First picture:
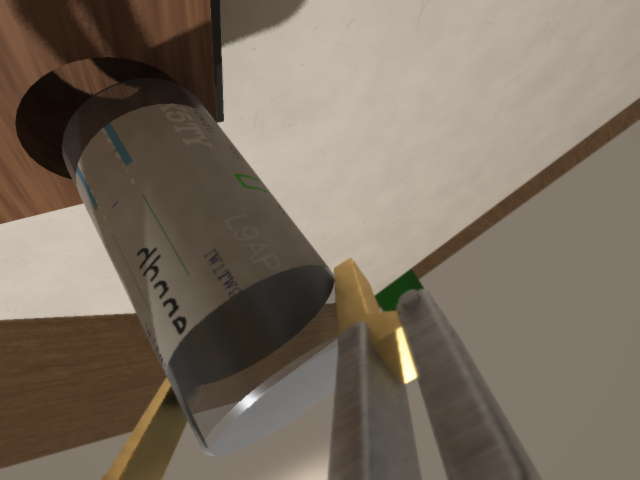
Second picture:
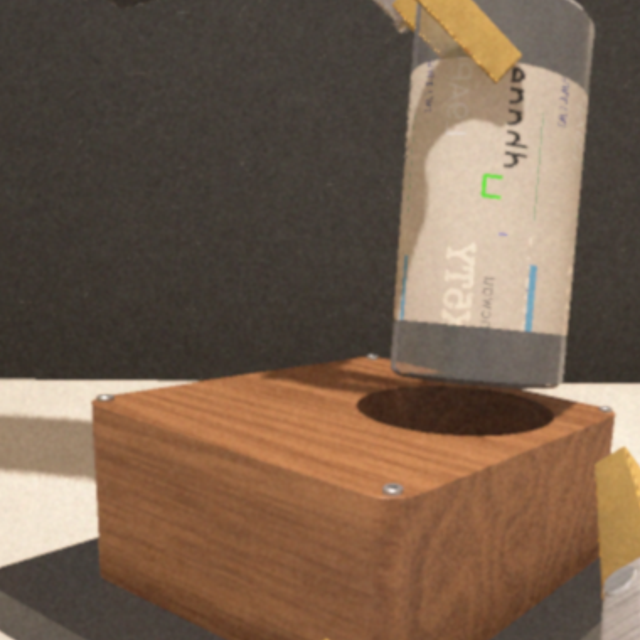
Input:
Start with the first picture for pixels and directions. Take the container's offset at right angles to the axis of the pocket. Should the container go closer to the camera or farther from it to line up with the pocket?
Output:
Closer
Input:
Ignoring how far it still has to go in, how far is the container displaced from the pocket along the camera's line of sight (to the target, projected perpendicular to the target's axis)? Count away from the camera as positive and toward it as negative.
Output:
+1.8 mm
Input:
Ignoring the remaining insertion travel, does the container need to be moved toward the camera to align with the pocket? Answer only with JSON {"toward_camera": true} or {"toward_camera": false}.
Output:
{"toward_camera": true}
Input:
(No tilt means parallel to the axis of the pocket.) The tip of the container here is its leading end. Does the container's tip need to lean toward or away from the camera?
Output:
It needs to lean toward the camera.
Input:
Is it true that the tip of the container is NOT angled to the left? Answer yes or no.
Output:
no
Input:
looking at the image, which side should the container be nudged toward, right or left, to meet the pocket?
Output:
left
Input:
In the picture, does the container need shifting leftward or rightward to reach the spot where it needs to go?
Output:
It needs shifting leftward.
